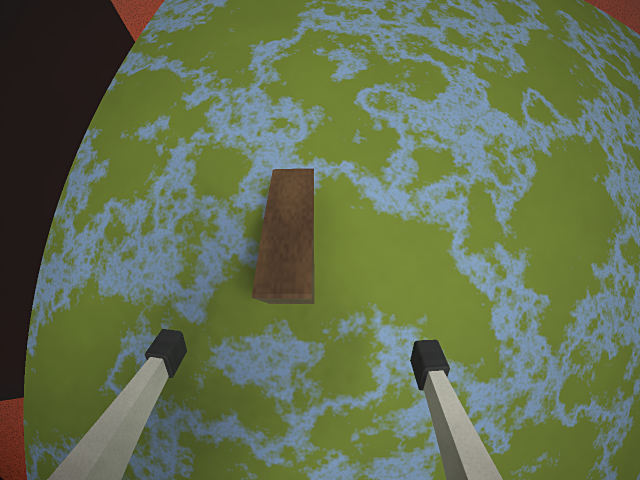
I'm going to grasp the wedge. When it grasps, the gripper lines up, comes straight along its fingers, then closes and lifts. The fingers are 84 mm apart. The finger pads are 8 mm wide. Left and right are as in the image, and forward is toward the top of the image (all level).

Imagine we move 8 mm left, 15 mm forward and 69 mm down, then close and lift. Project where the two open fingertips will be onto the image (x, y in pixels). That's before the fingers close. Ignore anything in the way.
(221, 309) and (366, 315)

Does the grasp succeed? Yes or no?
No

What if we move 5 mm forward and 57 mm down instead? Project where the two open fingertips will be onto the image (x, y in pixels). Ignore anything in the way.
(228, 328) and (383, 333)

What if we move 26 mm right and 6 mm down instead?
(253, 345) and (468, 345)
